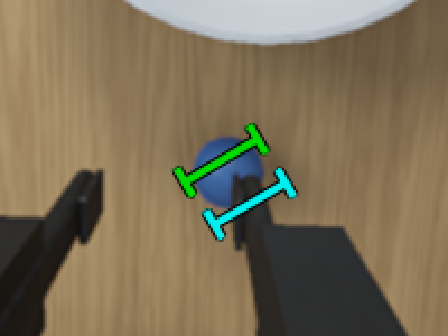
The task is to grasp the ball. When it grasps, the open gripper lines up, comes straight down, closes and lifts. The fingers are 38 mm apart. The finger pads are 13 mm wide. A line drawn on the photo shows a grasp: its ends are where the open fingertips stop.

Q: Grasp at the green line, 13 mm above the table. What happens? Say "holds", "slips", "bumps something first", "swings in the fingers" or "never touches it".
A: holds
